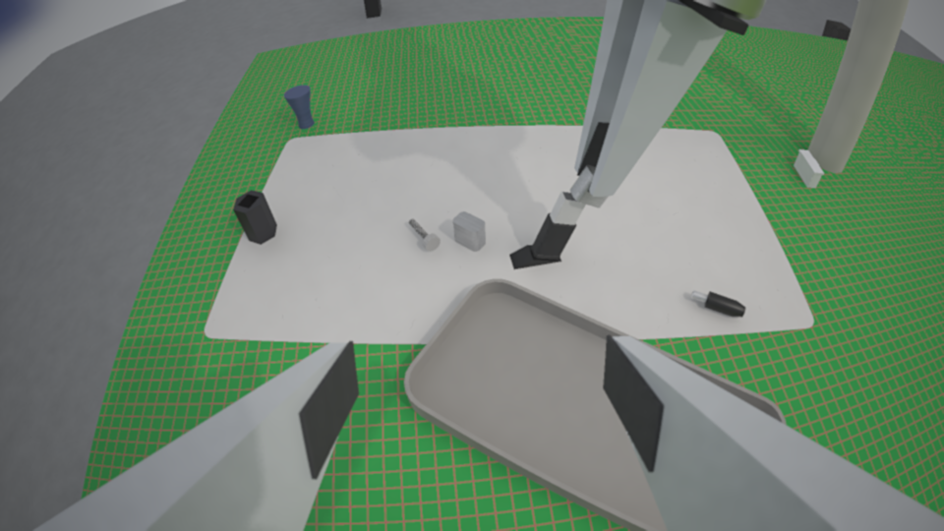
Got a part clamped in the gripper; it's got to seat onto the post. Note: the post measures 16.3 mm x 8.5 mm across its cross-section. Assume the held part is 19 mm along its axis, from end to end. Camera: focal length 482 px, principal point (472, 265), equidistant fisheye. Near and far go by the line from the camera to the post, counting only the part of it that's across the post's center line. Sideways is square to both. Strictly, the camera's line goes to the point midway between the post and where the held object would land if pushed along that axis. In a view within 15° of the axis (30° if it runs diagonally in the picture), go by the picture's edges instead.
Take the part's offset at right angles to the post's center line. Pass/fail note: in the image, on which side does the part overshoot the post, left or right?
Right
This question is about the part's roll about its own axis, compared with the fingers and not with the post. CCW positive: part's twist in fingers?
-5.1°
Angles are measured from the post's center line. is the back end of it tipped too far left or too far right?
right
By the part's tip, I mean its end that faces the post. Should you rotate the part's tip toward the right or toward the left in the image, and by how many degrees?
Toward the right, 7.5°
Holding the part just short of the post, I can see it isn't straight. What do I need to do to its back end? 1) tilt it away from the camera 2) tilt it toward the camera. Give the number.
2
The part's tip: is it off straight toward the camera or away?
Toward, by 7.1°.
